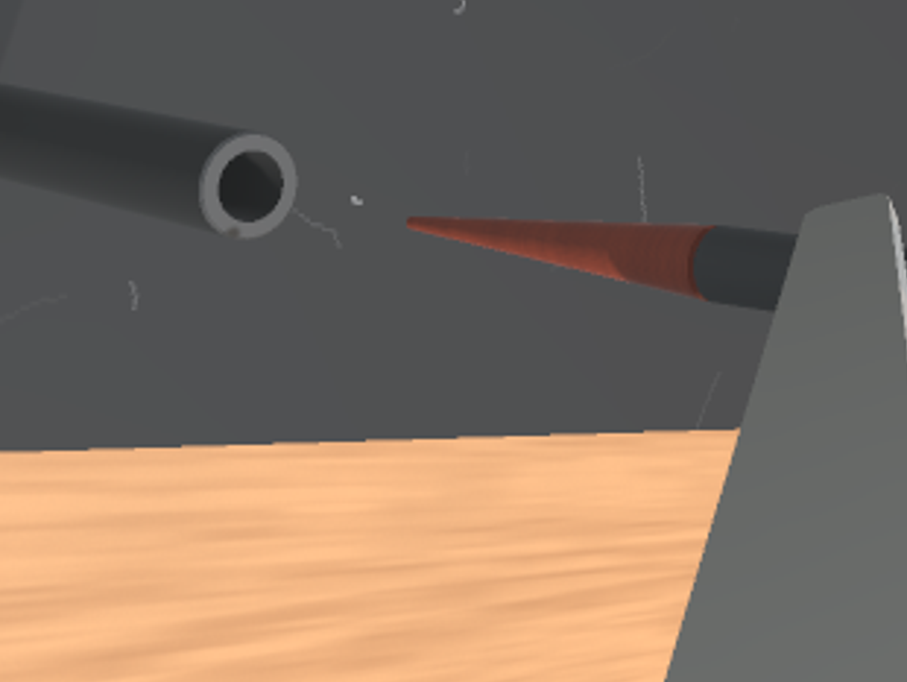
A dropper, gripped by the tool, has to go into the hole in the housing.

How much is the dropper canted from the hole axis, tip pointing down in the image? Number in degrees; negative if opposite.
3
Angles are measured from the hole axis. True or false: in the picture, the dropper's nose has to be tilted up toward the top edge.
True
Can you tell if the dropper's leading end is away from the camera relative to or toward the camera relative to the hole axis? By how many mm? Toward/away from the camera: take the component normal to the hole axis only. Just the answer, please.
away, 2.9 mm
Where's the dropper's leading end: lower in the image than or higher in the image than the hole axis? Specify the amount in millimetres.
0.0 mm
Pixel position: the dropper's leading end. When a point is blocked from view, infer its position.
[411, 222]
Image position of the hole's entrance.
[251, 186]
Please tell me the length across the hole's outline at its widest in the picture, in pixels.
74 px
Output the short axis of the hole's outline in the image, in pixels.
64 px
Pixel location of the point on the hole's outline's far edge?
[281, 193]
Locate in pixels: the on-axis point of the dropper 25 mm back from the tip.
[560, 242]
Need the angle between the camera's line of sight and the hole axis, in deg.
35 deg
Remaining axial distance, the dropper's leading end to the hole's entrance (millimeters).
28.1 mm
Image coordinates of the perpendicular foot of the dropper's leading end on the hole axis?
[393, 217]
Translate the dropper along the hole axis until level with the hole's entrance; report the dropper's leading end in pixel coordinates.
[270, 190]
